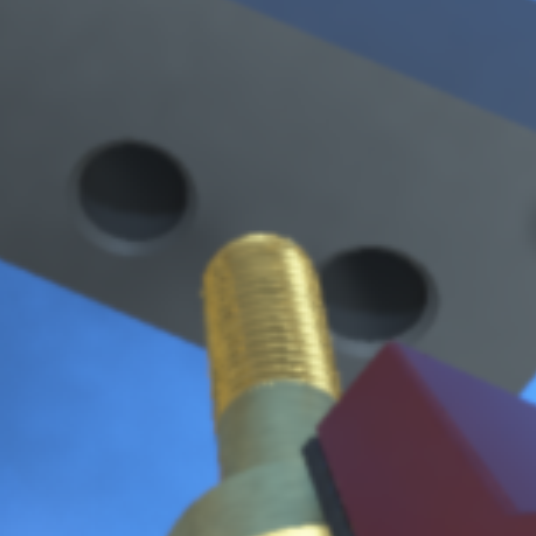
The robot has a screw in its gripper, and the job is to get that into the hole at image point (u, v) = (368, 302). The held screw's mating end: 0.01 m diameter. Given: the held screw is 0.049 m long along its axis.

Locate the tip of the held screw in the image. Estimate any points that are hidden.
[258, 281]
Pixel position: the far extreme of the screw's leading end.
[253, 328]
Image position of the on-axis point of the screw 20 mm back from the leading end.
[276, 403]
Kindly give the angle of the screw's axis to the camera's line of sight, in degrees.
29
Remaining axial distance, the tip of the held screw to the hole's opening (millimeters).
13 mm
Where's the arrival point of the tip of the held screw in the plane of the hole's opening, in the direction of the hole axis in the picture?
[271, 208]
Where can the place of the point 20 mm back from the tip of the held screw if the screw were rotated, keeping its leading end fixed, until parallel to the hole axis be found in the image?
[232, 416]
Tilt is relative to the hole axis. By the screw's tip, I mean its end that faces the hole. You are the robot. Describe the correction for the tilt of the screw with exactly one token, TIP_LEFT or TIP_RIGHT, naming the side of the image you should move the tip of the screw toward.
TIP_RIGHT
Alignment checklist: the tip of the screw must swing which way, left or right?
right
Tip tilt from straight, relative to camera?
4° away from the camera.
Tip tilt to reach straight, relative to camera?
4° toward the camera.
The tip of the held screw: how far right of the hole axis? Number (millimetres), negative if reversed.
-10
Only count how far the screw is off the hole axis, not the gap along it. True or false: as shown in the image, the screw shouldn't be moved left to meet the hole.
True
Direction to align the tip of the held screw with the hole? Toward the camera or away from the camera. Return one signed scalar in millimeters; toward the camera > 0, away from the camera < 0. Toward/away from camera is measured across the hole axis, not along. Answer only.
-9
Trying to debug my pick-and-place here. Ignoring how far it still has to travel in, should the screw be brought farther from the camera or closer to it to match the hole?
Farther
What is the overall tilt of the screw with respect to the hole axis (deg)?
10
